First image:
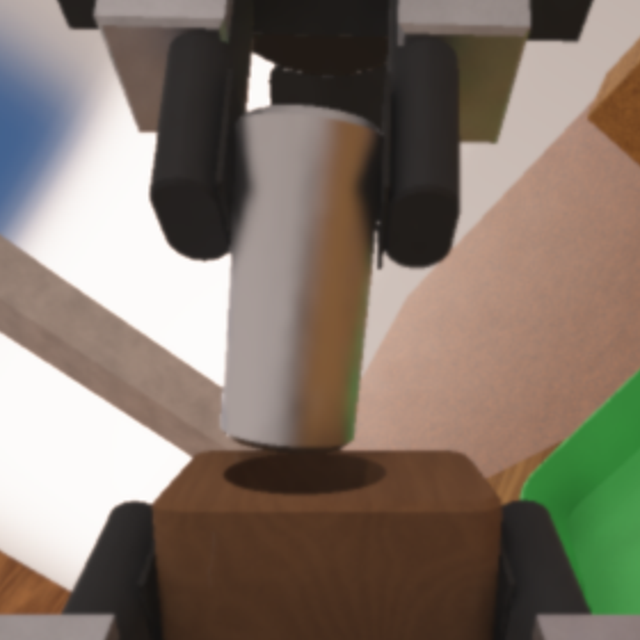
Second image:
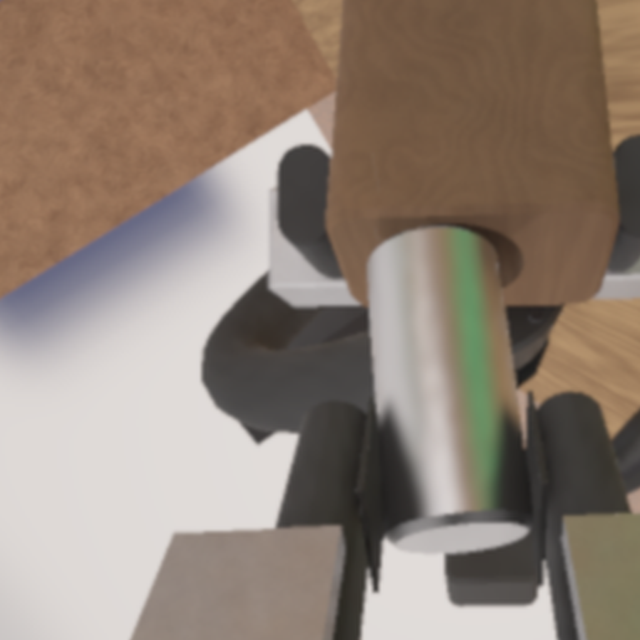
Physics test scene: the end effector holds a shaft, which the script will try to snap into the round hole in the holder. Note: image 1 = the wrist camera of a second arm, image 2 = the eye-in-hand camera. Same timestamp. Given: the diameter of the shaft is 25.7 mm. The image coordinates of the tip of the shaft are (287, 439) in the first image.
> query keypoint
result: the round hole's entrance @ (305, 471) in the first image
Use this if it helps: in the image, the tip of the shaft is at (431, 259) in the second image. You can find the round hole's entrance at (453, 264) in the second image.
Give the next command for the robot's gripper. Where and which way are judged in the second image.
Swing the shaft's tail end 5.8° to the left, pivoting on its leading end. Shift the shaft 4.4 mm to the right and 8.3 mm further from the camera. Then slide it straight in.
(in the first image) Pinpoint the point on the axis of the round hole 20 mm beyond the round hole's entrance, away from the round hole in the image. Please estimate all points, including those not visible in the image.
(303, 360)
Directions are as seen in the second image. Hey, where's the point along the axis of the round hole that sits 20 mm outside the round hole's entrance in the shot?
(453, 350)
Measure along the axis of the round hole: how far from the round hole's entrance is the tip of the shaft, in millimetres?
4.1 mm
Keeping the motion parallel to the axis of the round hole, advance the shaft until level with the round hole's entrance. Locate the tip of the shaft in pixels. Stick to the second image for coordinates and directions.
(431, 242)
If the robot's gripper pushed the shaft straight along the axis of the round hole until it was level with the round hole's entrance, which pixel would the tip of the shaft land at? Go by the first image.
(287, 460)
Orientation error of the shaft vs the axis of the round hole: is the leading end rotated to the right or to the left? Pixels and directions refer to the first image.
Left
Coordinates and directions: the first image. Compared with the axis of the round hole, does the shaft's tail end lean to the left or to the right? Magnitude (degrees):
5.8° right
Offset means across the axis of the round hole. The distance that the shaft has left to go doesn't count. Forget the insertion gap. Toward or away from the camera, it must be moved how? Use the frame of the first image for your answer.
Toward the camera
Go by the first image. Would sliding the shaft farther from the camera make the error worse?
Yes
